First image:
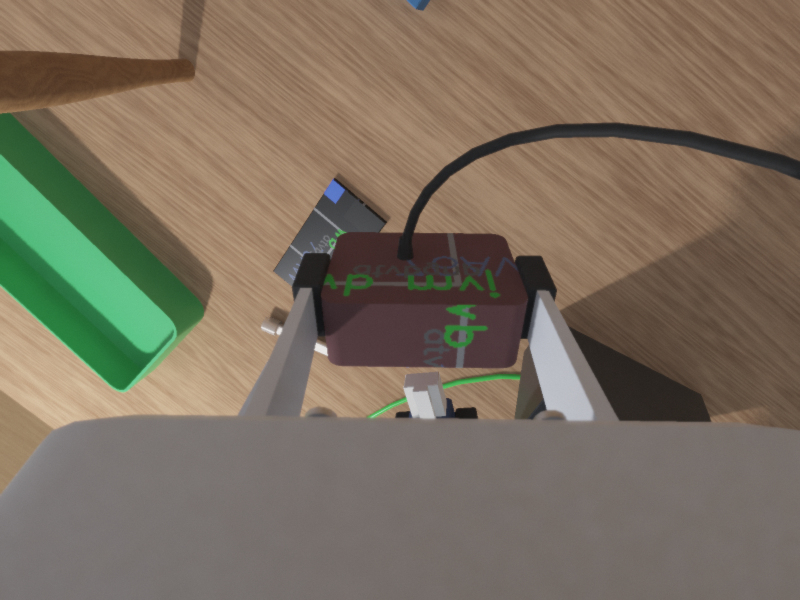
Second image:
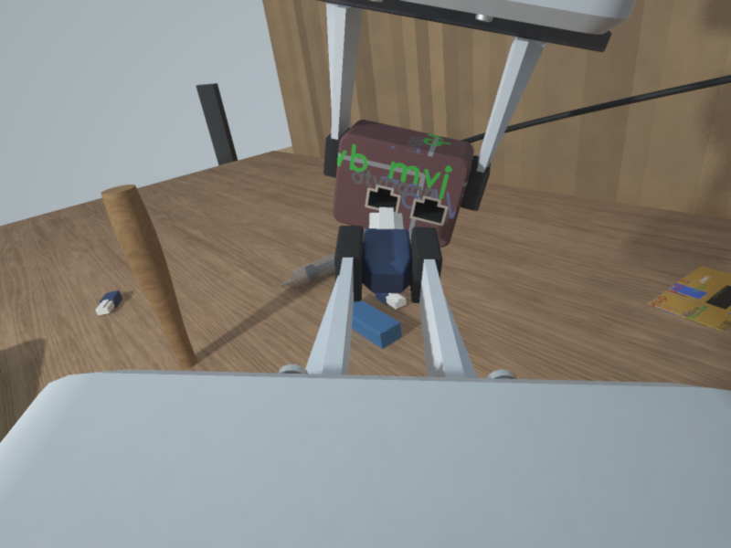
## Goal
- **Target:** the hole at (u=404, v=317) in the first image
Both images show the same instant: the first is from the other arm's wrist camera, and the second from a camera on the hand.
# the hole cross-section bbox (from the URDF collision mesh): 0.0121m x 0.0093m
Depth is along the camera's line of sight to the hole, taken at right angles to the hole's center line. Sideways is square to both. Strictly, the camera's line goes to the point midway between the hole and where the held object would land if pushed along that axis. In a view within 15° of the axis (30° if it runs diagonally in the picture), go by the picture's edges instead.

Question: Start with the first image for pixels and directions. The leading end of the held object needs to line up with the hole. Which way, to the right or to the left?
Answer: left

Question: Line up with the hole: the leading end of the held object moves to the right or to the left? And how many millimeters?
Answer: 5.8 mm left

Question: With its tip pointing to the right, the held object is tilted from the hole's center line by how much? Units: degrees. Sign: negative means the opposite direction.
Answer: -14

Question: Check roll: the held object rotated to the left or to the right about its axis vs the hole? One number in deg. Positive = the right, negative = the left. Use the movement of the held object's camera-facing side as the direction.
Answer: -7

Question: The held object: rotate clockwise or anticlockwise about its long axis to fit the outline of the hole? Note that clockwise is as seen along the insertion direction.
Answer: clockwise

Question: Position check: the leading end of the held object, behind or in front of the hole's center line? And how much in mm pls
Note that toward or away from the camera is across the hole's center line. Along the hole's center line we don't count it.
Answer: 4.0 mm in front

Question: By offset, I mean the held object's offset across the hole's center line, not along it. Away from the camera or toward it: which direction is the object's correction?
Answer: Away from the camera.
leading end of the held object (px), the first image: (421,379)
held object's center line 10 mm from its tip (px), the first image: (427,400)
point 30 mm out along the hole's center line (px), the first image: (404,386)
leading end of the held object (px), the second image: (385,220)
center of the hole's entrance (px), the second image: (382,201)
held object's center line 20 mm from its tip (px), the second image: (386,250)
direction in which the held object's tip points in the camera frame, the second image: [0.02, -0.58, 0.81]
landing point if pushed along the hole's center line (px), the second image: (397,195)
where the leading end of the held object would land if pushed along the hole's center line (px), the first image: (423,325)
